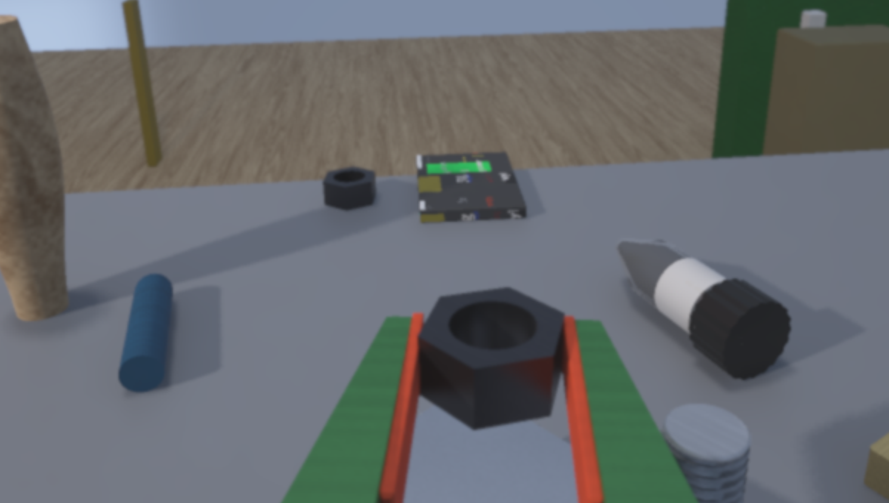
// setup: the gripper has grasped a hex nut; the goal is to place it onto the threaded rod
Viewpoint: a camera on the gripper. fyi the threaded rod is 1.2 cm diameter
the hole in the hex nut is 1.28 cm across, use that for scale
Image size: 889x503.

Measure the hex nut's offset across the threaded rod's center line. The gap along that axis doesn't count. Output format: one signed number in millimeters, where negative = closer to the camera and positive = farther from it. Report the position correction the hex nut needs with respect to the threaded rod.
-5
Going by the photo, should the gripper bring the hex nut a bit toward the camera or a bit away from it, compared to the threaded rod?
A bit toward the camera, 5 mm.
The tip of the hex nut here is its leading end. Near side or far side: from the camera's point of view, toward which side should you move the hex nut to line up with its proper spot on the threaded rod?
Near side
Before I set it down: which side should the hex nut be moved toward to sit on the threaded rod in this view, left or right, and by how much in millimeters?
Right, 30 millimeters
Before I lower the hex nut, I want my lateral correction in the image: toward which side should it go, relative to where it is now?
The right.
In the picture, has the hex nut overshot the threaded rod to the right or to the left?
It has overshot to the left.
